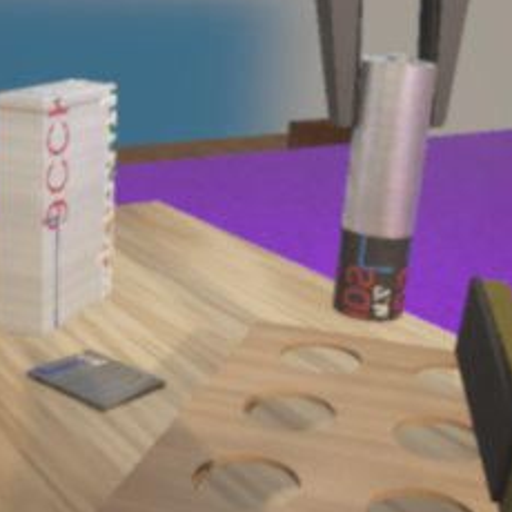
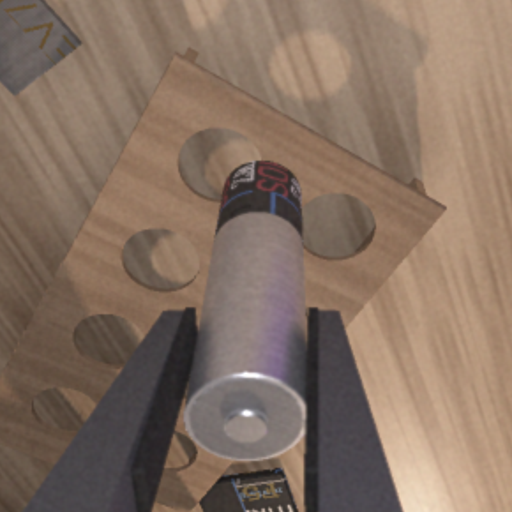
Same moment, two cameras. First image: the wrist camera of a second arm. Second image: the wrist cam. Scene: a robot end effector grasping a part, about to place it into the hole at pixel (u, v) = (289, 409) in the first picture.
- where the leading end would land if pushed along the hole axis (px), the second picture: (266, 168)
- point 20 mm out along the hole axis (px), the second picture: (143, 309)
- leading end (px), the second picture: (262, 194)

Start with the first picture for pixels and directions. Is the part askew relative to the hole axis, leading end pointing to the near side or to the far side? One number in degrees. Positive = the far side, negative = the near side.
0
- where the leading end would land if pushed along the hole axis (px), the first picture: (362, 355)
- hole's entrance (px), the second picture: (160, 261)
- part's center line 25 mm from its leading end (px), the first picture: (379, 218)
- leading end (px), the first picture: (366, 310)

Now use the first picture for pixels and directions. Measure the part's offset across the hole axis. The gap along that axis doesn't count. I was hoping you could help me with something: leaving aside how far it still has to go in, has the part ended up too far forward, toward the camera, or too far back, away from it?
back

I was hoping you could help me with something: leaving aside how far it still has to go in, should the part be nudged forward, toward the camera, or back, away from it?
forward
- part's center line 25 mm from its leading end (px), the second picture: (257, 258)
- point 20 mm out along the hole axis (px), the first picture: (295, 327)
